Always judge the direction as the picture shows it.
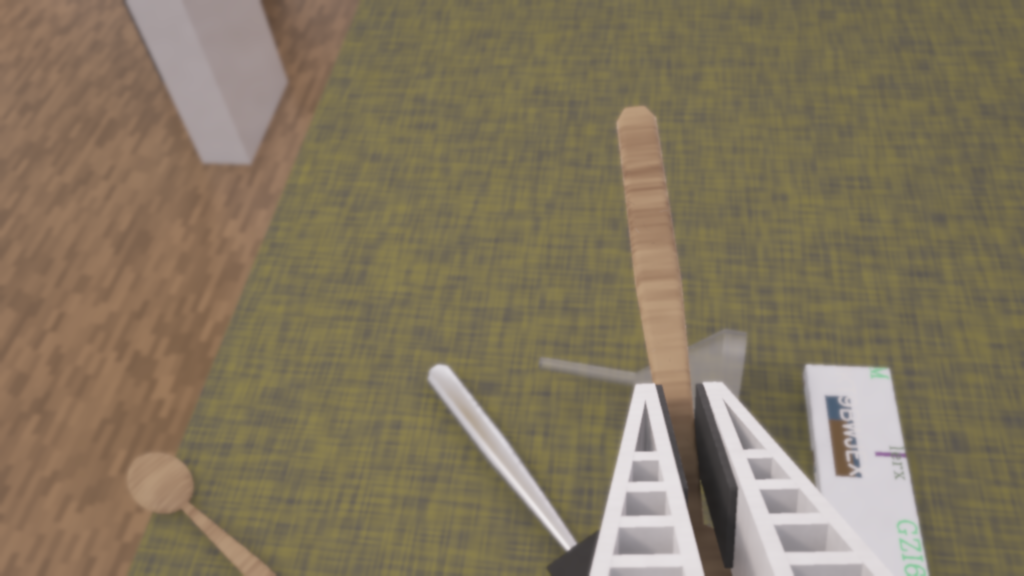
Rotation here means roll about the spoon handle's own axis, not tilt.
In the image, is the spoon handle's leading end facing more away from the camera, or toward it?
away
